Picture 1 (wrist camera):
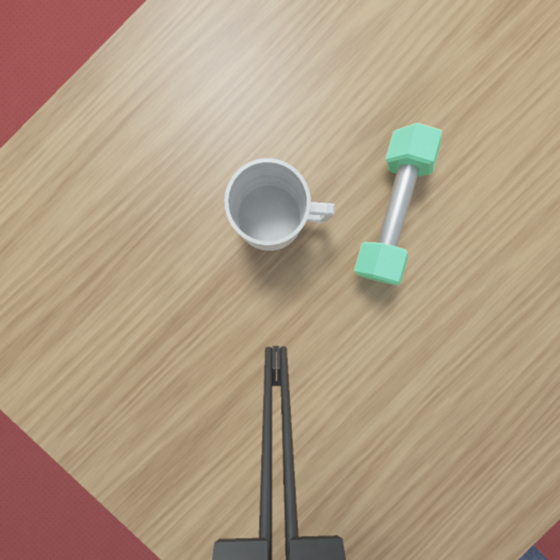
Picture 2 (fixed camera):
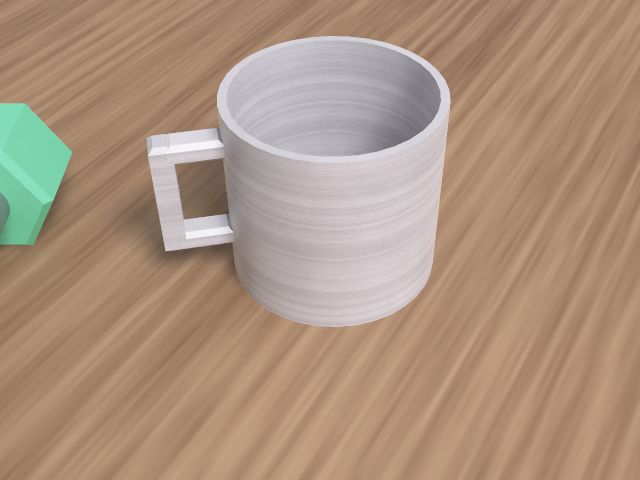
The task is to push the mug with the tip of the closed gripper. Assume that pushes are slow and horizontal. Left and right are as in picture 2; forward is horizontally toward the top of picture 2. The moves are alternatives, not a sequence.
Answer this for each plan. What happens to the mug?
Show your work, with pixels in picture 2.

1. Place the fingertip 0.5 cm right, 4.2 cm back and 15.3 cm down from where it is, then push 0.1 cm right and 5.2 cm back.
Center of mass: (319, 195)
Path: (261, 25) to (257, 89)
Looking along the push, its line passes 2.4 cm right of the center of mass.
Pushing on the right turns it counterclockwise.
Answer: It slides, and turns counterclockwise by about 15° (seen from above).

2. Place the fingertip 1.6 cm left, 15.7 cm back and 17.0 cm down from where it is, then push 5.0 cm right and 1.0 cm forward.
Center of mass: (319, 195)
Path: (184, 231) to (326, 212)
Looking along the push, its line passes 4.0 cm right of the center of mass.
Pushing on the right turns it counterclockwise.
Answer: It slides, and turns counterclockwise by about 25° (seen from above).
